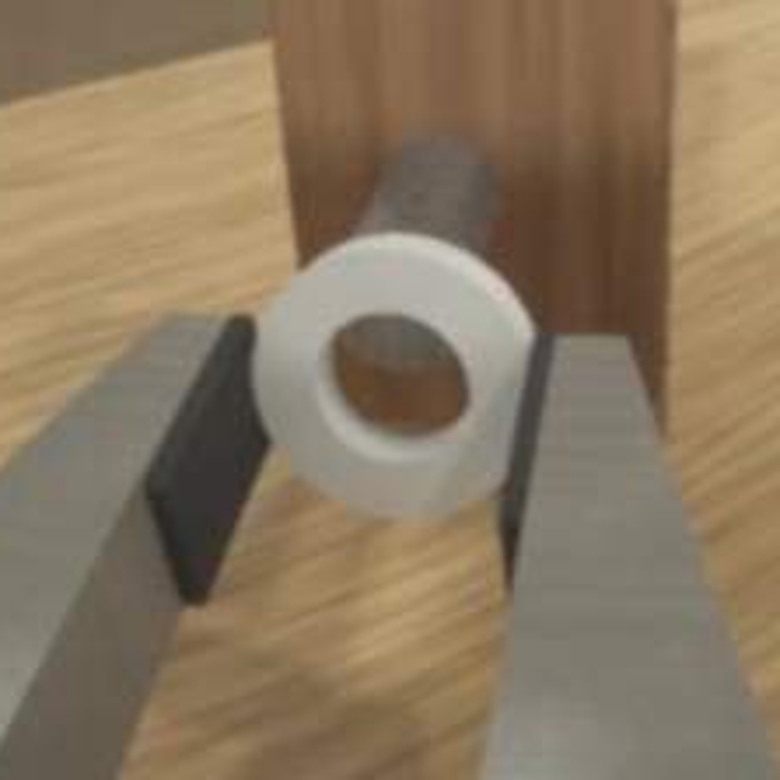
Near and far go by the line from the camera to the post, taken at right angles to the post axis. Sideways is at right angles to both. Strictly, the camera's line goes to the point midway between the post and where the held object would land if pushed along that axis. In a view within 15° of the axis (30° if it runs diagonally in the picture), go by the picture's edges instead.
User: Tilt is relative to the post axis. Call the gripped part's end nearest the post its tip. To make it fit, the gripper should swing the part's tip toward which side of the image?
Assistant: Left
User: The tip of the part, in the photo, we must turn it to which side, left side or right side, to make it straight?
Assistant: left
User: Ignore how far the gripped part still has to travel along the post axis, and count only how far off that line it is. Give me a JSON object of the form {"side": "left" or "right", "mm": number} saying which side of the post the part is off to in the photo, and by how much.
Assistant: {"side": "right", "mm": 2.8}
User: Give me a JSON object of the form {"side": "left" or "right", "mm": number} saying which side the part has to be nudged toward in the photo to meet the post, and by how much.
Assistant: {"side": "left", "mm": 2.8}
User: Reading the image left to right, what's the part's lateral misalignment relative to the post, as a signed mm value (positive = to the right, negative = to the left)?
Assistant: +2.8 mm
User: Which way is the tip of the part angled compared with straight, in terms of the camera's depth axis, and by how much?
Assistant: Away from the camera, 19°
